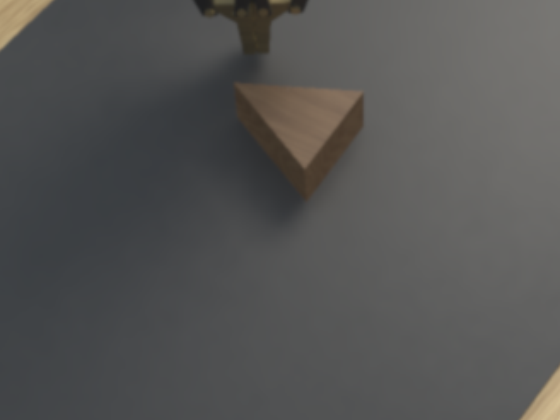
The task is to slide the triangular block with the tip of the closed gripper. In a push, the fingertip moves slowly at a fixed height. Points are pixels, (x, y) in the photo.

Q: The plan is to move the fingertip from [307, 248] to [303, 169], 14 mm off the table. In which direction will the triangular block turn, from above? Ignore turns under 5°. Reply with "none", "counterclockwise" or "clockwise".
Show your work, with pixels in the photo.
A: In the photo, it goes mostly up.
The center of mass is at [301, 131].
The push's line passes through the center of mass.
Pushing up, through the center of mass, slides it with almost no turn.
Answer: none
